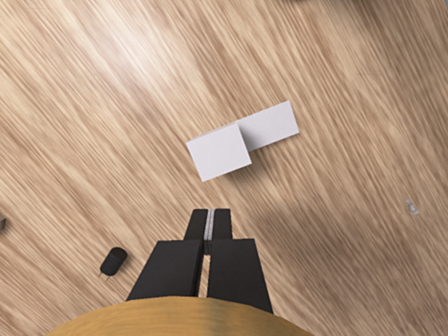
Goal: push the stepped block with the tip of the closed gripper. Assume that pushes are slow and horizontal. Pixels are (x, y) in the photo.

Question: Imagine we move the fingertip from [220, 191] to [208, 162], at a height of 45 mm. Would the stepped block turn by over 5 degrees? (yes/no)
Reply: yes
